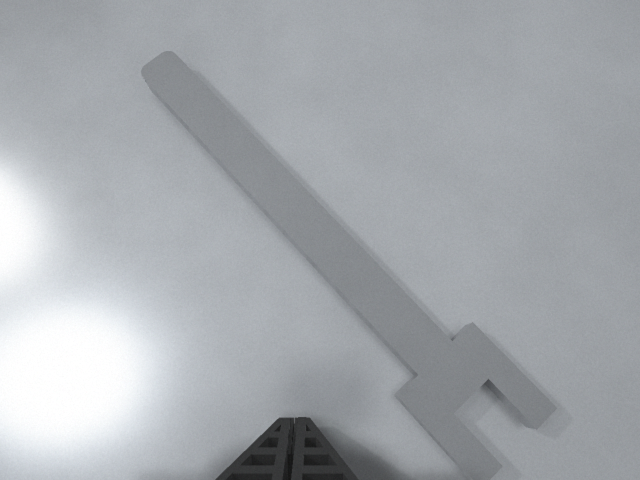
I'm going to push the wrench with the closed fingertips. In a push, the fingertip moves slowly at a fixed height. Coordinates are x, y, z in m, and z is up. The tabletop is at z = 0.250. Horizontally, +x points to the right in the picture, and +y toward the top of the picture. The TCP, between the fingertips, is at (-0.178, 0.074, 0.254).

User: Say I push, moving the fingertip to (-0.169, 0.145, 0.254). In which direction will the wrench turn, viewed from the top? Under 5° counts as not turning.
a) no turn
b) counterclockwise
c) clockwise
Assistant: a
